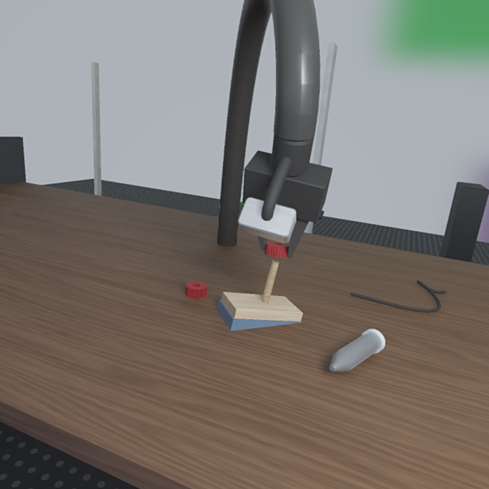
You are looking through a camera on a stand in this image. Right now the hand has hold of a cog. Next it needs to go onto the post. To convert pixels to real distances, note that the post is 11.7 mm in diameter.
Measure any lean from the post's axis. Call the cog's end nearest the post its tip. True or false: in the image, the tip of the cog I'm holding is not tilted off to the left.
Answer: True

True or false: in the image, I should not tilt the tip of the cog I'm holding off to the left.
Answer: False

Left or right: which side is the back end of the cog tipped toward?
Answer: Left
